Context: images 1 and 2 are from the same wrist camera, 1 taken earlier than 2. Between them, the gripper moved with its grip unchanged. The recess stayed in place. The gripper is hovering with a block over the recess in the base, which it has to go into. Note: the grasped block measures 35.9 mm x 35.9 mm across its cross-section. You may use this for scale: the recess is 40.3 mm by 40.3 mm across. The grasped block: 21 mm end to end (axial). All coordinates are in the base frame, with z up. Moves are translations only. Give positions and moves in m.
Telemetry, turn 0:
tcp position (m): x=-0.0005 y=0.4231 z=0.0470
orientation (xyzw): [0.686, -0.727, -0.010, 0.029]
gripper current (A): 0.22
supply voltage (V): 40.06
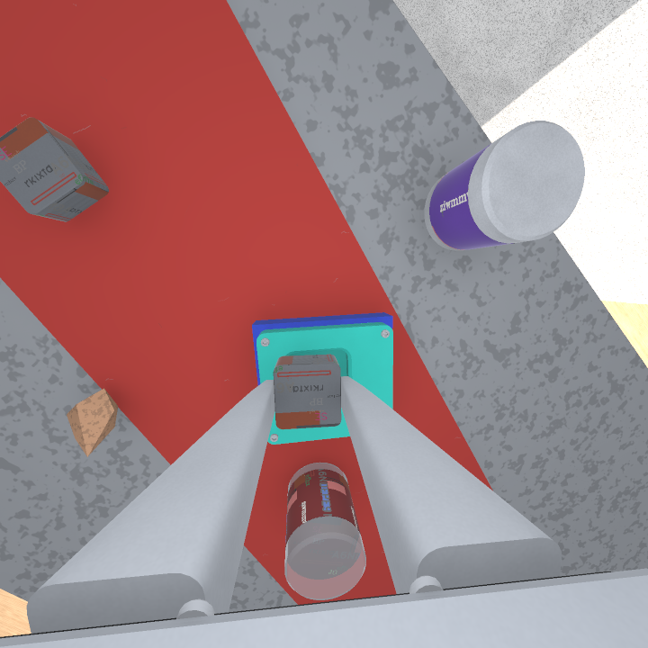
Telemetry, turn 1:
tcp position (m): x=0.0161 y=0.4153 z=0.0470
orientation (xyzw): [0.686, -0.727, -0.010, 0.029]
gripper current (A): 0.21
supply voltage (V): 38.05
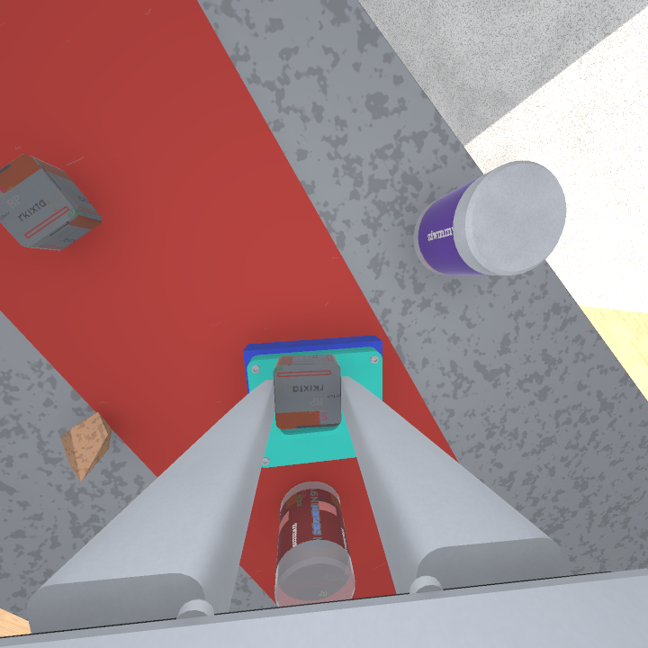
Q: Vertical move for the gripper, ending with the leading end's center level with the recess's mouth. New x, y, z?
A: x=0.0161 y=0.4153 z=0.0402

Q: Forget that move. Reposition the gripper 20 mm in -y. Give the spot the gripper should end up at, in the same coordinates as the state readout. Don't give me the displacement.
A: x=0.0161 y=0.3953 z=0.0470

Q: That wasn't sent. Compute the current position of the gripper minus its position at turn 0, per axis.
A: x=0.0166 y=-0.0078 z=0.0000
